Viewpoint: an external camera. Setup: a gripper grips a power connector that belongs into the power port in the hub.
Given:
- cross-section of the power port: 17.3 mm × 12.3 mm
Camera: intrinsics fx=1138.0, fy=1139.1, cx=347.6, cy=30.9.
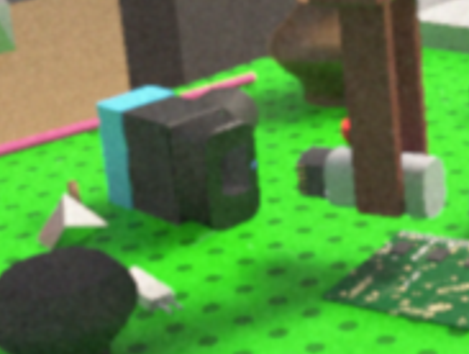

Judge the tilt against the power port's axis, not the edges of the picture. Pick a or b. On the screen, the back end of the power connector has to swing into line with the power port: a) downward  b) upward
a
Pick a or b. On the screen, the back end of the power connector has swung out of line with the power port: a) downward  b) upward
b
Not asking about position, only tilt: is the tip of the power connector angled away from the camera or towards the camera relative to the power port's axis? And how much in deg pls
13 degrees towards
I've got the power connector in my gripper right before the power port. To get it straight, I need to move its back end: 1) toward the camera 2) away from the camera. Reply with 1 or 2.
1
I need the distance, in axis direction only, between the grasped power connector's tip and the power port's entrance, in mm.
33
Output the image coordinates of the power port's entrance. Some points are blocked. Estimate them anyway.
(234, 172)
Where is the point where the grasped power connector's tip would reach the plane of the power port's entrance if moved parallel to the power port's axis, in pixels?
(244, 155)
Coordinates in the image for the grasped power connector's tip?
(305, 173)
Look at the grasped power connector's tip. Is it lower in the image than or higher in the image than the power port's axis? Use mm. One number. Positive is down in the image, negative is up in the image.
-7
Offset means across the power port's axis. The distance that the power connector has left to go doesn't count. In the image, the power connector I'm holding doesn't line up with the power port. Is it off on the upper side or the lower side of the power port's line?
upper
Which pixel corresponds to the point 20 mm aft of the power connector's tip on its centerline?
(355, 179)
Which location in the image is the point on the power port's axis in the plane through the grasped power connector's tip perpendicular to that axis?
(295, 191)
